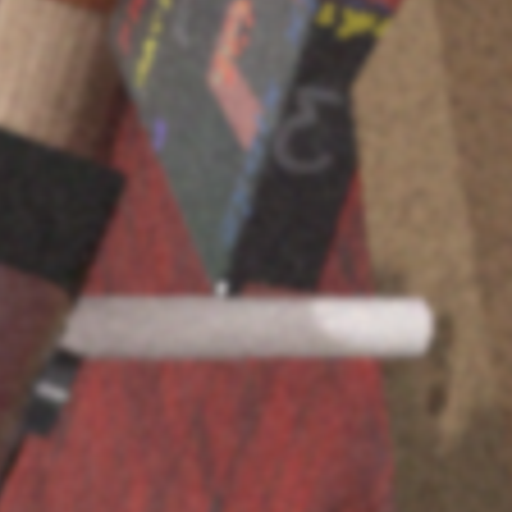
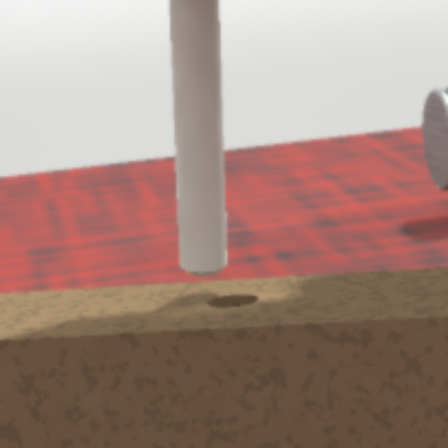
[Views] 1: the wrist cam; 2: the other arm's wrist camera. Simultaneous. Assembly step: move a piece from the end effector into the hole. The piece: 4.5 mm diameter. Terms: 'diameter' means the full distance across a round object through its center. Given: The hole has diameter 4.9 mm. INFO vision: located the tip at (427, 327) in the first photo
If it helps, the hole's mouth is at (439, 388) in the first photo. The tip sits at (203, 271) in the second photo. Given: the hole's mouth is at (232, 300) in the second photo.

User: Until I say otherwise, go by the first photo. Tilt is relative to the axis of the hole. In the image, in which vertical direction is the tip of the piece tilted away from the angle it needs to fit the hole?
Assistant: Up

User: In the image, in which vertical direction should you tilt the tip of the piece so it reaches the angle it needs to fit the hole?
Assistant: Down

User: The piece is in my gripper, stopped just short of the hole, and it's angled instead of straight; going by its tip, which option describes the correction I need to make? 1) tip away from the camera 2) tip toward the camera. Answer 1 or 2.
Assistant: 1

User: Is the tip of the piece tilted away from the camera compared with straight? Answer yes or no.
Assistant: no

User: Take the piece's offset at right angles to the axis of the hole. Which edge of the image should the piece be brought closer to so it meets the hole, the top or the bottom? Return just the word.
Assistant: bottom

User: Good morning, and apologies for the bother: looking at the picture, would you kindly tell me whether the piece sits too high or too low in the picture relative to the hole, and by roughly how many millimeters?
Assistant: Too high, by 4.6 mm
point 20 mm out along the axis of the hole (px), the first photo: (203, 356)
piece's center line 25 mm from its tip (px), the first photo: (116, 328)
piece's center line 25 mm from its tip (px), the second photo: (194, 1)
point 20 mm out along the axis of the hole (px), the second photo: (211, 82)
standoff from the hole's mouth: 2.2 mm
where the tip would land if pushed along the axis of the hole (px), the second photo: (206, 293)
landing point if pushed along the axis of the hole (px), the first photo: (452, 331)
